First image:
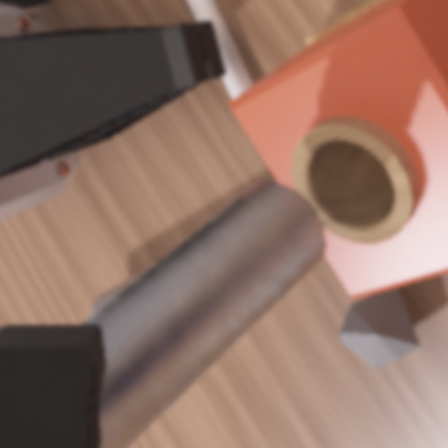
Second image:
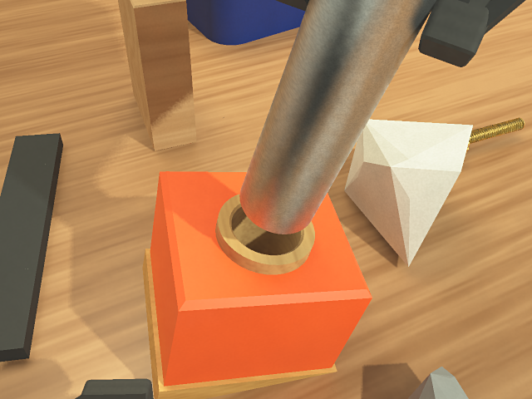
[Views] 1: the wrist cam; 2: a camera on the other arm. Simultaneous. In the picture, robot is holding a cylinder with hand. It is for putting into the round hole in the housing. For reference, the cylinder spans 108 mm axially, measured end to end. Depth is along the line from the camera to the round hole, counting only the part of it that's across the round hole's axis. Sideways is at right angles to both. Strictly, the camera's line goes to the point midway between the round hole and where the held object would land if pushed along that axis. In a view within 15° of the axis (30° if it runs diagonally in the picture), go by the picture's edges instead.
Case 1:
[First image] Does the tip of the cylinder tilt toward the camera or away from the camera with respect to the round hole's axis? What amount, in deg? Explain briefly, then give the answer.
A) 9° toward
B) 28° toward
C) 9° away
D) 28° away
If it were straight, the cylinder would be seen about 46° from end-on
It's seen about 55° from end-on
Its tail end leans 55 - 46 = 9° away from the camera, so its tip points toward the camera
Answer: A

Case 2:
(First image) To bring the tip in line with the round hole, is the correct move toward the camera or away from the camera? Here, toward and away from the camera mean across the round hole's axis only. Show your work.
The first image: tip at x=291, y=218, round hole at x=349, y=185
The second image: tip at x=275, y=205, round hole at x=267, y=225
Let g be the gap along the axis, d the offset away from the first image's camera, and s the offset to the right in the first image
s ≈ -3.7 mm
In the first image it looks 12.7 mm out along the axis: 0.67 g + 0.75 d + 0.01 s = 12.7
In the second image it looks 5.8 mm out along the axis: 0.71 g - 0.51 d + 0.48 s = 5.8
Solving: g = 13.9 mm, d = 4.5 mm
Answer: toward

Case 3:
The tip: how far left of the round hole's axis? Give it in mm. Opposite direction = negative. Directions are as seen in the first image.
3.7

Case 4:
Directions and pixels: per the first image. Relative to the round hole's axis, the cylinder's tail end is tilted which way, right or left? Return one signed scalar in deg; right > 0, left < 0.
-3

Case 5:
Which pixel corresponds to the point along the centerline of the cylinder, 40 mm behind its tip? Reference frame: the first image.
x=146, y=347

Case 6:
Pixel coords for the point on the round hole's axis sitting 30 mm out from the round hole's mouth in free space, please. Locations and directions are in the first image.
x=273, y=264

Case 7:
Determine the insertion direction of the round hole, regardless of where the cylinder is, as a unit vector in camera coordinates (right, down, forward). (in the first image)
[0.52, -0.38, 0.77]

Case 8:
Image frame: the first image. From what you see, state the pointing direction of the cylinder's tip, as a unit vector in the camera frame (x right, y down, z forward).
[0.62, -0.44, 0.65]

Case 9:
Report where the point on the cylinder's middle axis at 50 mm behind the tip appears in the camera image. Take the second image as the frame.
x=344, y=55

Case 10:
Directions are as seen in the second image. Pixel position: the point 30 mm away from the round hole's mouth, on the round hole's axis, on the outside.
x=293, y=144

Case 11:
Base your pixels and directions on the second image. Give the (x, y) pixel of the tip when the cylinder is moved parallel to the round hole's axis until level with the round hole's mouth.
x=264, y=240

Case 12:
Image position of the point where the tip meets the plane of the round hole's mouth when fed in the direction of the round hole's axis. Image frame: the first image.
x=325, y=185
